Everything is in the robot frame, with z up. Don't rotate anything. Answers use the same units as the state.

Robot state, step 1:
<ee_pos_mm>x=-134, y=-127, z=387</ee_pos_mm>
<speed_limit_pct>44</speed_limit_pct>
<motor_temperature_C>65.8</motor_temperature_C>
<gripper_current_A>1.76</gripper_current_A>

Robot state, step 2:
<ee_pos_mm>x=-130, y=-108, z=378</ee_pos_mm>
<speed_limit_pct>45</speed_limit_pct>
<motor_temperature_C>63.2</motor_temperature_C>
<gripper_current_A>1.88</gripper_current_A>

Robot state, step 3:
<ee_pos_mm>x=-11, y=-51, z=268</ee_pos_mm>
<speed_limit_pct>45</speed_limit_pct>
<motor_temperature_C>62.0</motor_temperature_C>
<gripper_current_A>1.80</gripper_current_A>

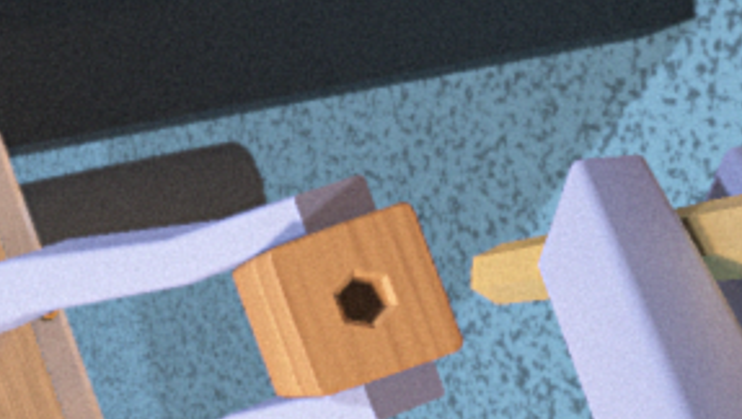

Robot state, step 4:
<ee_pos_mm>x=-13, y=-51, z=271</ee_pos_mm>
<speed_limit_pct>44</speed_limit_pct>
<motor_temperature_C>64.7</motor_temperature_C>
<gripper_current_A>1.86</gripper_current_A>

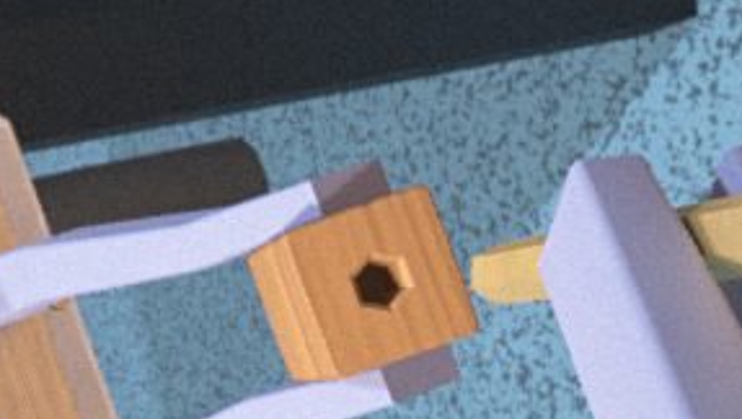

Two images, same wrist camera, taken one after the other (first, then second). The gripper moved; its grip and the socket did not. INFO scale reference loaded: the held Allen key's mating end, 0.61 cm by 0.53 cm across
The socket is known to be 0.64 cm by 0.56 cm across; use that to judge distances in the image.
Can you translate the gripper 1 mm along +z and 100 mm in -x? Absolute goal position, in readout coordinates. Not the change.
x=-113, y=-51, z=272
